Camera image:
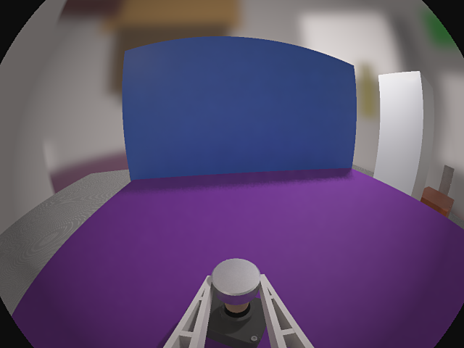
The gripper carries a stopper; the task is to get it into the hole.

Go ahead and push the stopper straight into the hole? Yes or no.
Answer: Yes. It's lined up and straight, so push it straight in.
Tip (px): [236, 303]
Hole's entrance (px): [236, 306]
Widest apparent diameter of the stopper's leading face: 23 px
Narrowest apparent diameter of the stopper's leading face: 18 px
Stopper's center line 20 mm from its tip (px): [236, 290]
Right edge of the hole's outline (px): [250, 305]
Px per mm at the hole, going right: 1.2
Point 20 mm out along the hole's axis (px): [236, 295]
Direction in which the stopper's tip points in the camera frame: [0.03, 0.95, 0.32]
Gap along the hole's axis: 6.5 mm
